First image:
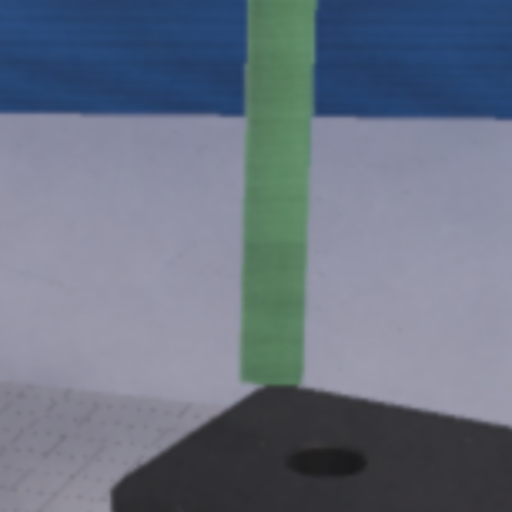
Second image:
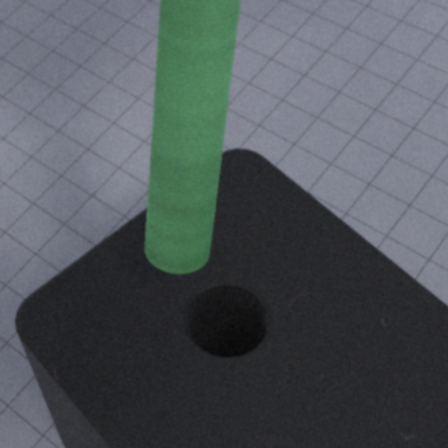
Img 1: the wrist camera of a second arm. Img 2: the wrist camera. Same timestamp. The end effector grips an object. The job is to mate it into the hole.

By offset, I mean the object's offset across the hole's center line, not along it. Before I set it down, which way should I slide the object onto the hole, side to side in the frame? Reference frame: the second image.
Right
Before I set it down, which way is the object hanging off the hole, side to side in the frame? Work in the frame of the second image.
Left
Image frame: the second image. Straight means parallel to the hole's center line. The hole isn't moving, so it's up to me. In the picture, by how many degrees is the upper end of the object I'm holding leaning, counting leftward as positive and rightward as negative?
-7°
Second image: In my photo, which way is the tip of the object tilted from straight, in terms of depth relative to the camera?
Toward the camera
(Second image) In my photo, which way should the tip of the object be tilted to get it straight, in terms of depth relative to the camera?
Away from the camera
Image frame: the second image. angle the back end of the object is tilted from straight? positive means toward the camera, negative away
-13°
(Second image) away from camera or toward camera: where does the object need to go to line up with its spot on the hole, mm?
toward camera, 5 mm
